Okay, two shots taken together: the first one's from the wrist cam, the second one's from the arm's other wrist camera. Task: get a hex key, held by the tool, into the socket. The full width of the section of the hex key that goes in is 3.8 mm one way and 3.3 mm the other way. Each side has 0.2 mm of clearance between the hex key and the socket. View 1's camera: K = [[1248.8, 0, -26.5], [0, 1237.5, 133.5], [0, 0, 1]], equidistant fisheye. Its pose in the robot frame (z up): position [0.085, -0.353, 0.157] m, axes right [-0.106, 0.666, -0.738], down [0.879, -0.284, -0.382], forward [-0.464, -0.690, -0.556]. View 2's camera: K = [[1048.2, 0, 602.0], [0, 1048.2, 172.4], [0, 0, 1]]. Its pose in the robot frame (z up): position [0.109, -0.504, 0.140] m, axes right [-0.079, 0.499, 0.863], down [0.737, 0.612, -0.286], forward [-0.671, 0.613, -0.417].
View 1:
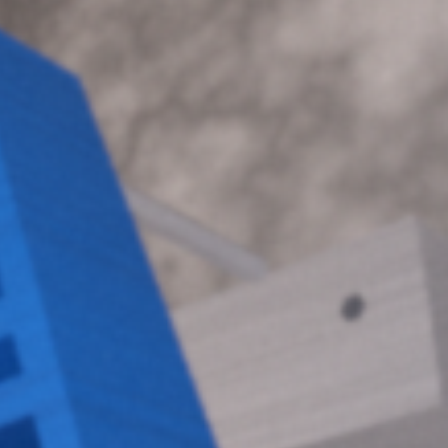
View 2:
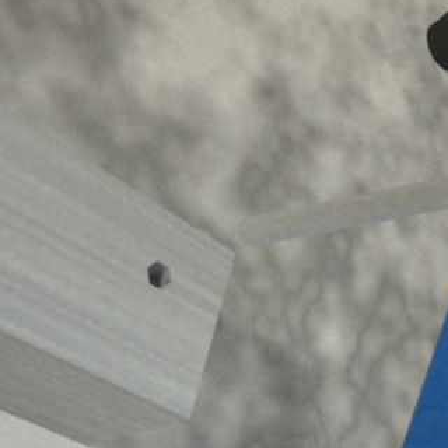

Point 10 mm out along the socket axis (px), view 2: [209, 257]
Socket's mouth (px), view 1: [353, 307]
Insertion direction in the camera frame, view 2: [-0.86, 0.29, 0.42]
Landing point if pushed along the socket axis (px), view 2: [147, 269]
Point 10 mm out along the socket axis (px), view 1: [312, 285]
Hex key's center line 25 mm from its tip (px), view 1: [140, 208]
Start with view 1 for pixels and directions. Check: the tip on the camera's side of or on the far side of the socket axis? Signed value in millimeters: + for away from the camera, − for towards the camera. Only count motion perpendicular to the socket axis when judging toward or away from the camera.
+1.6
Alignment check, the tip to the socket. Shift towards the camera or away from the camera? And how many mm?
Towards, 1.6 mm
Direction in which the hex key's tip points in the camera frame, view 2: [-0.90, 0.18, 0.40]
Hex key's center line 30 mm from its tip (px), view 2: [438, 194]
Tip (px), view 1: [256, 269]
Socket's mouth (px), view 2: [159, 275]
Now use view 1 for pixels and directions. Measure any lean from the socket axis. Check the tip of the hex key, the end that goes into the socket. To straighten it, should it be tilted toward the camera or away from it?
Toward the camera
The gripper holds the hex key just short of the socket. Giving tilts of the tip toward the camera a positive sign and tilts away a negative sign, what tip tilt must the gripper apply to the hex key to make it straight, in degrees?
+7°
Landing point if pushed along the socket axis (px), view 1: [339, 313]
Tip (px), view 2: [246, 232]
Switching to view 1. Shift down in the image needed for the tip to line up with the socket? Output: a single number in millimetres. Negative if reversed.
-1.5
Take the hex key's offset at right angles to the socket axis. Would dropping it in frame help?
No
